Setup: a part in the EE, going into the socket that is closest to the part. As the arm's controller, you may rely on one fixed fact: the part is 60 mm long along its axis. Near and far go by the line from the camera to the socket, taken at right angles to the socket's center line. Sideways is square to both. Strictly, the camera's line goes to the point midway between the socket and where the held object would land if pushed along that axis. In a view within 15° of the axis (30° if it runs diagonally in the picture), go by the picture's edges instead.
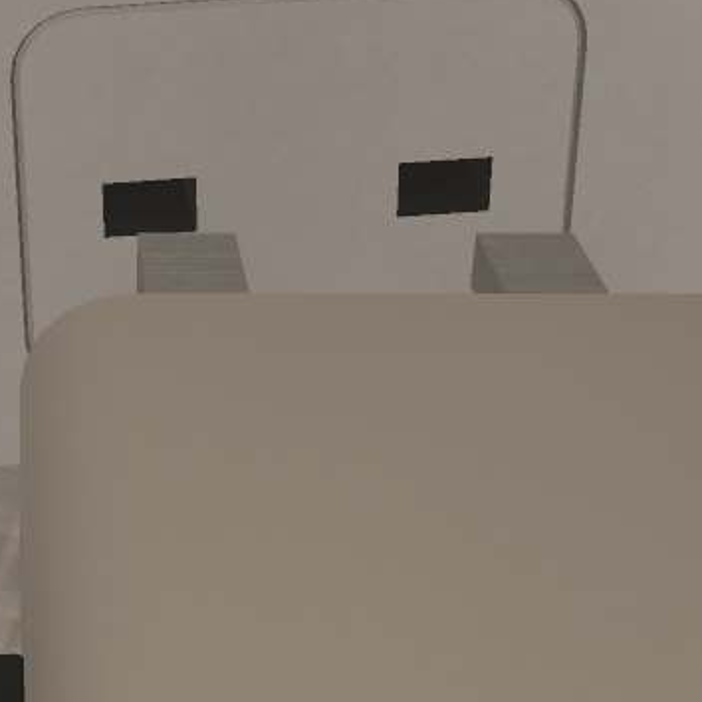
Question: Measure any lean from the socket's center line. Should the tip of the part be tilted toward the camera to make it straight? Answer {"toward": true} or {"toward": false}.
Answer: {"toward": true}

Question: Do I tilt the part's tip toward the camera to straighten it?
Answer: Yes.

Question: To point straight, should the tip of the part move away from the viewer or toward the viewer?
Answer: toward

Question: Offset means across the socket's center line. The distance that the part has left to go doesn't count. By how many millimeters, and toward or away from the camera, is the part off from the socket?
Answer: 3.6 mm toward the camera.

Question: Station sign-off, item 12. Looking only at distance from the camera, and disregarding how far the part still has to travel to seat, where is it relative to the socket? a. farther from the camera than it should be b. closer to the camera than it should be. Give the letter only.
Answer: b

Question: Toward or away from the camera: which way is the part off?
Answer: Toward the camera

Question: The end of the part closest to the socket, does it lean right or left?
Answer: It leans right.

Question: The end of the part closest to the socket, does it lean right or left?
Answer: It leans right.

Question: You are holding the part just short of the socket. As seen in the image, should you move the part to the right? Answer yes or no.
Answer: No

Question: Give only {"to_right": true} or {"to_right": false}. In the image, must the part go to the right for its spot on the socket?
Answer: {"to_right": false}

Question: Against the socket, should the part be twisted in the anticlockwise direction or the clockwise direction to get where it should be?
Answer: anticlockwise

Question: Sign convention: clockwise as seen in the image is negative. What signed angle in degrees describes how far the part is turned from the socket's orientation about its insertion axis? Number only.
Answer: -3

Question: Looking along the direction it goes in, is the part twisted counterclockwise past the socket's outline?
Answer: No.
